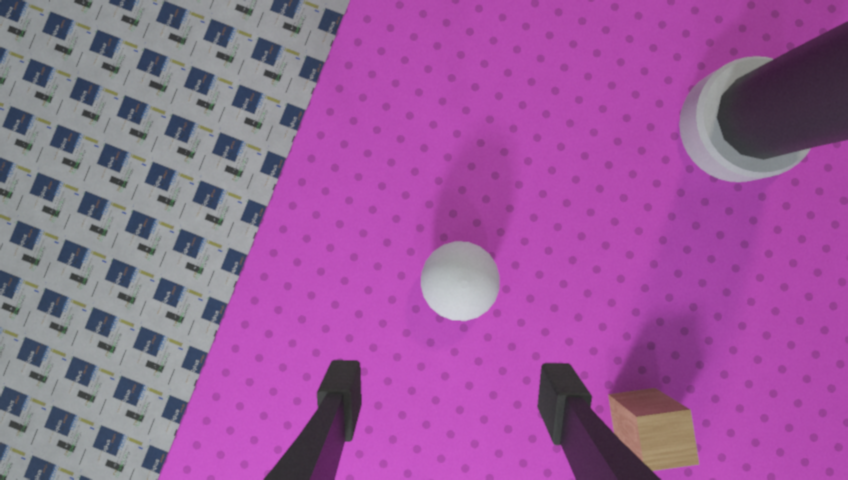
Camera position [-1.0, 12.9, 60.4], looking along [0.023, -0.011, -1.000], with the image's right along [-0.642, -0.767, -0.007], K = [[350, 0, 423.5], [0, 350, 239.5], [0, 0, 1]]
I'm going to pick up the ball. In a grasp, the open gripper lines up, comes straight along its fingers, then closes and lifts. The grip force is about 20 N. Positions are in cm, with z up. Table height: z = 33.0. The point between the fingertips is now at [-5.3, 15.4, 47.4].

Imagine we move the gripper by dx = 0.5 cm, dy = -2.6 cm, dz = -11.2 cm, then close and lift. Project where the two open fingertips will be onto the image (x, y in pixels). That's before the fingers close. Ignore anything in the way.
[415, 290] and [510, 292]

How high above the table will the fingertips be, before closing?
3.2 cm

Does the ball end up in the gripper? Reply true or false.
true
